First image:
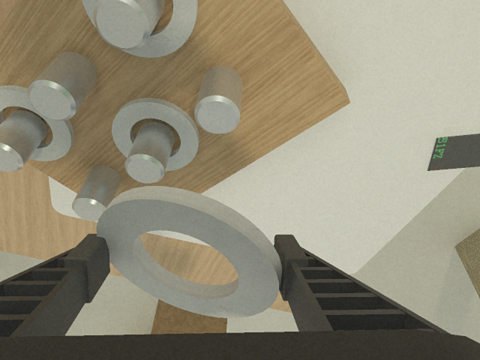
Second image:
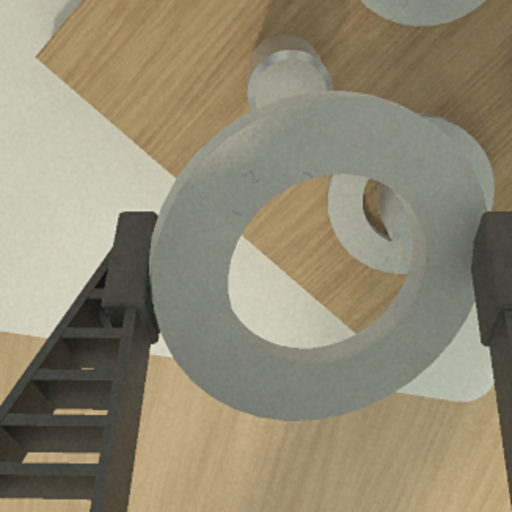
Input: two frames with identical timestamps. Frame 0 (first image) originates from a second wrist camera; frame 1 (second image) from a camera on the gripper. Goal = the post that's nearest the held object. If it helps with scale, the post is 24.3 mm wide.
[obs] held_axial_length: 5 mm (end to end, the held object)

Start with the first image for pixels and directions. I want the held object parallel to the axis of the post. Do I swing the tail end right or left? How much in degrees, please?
Right, 13°

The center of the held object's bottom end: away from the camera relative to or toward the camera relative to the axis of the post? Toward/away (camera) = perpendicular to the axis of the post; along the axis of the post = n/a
Toward

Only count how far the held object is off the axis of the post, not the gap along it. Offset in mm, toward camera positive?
9.7 mm
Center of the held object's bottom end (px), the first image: (191, 253)
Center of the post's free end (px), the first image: (216, 118)
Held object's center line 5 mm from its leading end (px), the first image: (185, 267)
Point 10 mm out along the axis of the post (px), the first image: (215, 129)
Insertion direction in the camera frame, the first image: [0.04, -0.69, 0.72]
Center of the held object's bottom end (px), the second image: (320, 261)
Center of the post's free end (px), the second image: (290, 95)
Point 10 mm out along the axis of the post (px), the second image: (292, 103)
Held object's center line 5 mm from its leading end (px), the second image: (329, 273)
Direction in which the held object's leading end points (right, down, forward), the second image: [-0.27, -0.40, 0.88]
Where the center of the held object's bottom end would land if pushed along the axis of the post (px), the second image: (291, 129)
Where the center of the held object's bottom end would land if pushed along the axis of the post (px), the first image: (217, 101)

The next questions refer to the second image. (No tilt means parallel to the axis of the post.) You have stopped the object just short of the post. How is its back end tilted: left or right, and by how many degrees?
Right, 13°

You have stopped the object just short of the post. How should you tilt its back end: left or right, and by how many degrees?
Left, 13°

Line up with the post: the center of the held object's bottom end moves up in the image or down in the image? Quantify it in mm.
Up, 9.7 mm

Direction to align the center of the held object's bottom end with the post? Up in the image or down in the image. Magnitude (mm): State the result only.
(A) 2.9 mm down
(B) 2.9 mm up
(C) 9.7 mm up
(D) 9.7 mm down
C
